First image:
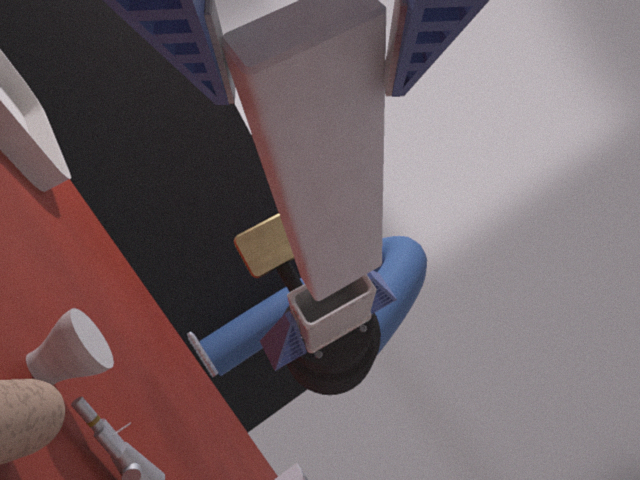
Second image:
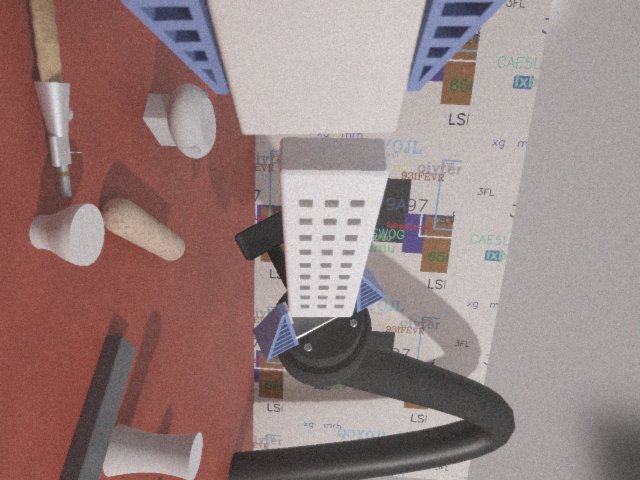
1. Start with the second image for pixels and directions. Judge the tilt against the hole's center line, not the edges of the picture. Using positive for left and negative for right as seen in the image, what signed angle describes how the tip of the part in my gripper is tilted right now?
-2°
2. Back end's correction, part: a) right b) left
a
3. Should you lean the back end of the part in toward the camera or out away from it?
away
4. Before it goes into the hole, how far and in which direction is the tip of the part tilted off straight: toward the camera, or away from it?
7° away from the camera
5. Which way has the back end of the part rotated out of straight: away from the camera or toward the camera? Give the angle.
Toward the camera, 7°
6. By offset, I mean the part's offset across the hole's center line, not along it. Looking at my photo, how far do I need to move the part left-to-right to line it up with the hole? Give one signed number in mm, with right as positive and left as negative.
-5.2 mm
